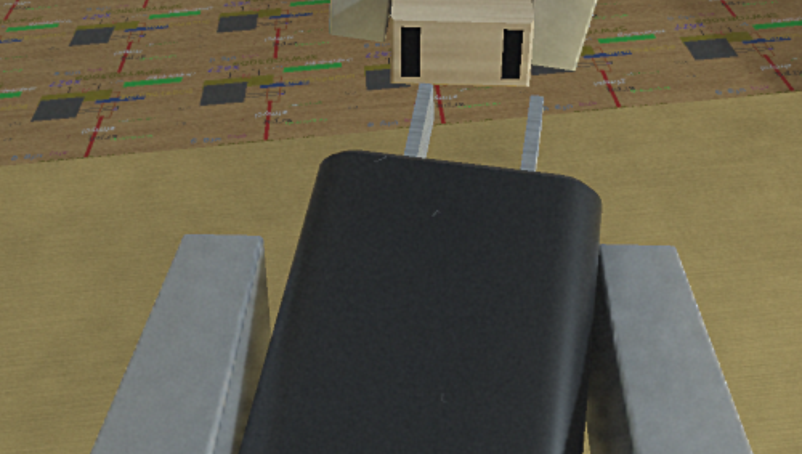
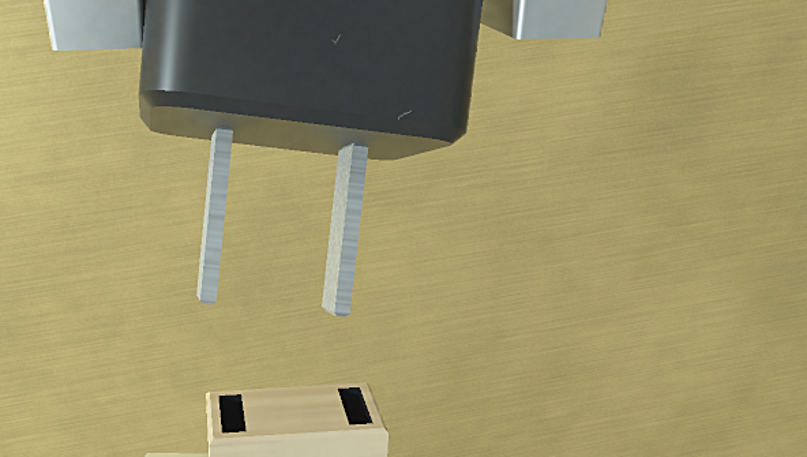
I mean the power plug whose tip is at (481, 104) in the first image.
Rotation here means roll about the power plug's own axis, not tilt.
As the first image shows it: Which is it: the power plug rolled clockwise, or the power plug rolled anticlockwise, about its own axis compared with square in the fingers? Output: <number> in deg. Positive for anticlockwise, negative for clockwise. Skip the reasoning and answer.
+3
